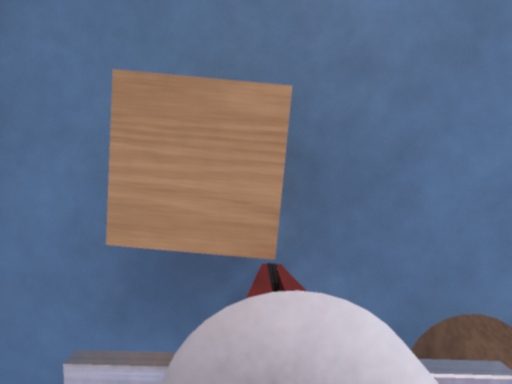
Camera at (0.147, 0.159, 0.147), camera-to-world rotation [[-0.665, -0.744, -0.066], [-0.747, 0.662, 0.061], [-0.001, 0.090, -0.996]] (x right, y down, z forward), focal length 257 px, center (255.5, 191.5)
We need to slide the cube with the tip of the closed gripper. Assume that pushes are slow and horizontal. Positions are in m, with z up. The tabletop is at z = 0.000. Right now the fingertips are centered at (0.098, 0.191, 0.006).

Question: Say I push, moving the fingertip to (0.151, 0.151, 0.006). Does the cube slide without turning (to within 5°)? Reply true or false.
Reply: false
